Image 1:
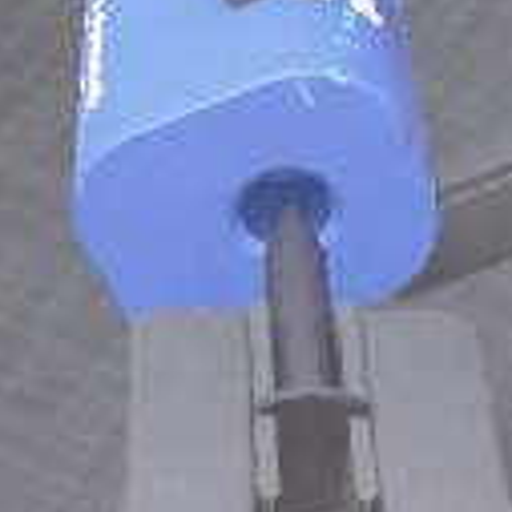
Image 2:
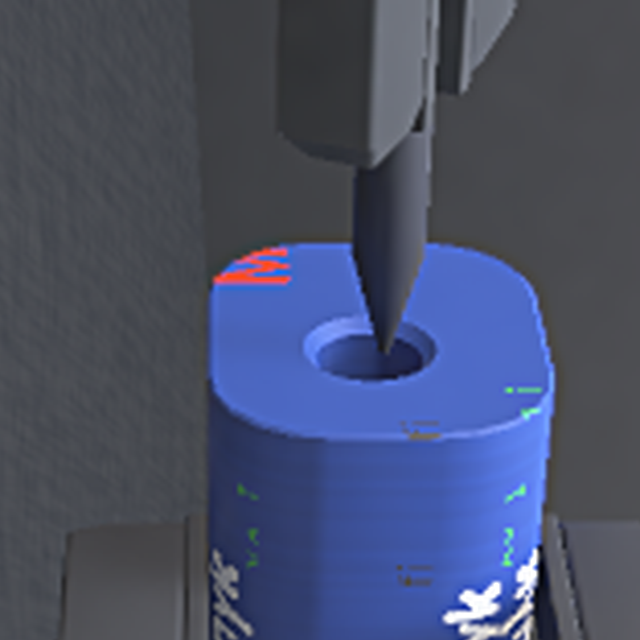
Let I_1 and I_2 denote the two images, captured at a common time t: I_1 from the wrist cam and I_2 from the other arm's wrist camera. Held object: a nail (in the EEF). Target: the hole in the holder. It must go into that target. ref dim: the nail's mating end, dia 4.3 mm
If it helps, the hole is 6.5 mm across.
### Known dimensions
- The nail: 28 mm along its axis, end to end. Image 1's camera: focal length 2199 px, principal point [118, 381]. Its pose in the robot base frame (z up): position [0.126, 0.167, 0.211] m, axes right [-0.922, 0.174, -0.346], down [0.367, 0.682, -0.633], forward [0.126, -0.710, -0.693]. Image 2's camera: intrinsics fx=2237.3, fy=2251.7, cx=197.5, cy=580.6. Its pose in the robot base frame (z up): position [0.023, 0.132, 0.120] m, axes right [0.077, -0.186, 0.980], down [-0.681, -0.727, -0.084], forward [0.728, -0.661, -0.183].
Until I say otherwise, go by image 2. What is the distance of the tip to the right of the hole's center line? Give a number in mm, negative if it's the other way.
0.8

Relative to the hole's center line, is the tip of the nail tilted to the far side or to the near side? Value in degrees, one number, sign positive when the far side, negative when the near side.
0.0

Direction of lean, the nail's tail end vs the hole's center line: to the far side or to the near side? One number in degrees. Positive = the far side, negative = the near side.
0.0
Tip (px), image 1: [290, 204]
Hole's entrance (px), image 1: [286, 215]
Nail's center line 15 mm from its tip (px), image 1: [300, 332]
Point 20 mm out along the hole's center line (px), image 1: [298, 390]
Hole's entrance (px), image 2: [370, 348]
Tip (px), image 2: [383, 351]
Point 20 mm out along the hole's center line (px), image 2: [383, 25]
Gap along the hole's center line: 0.2 mm
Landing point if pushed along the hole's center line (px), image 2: [383, 353]
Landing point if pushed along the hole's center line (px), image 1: [290, 203]
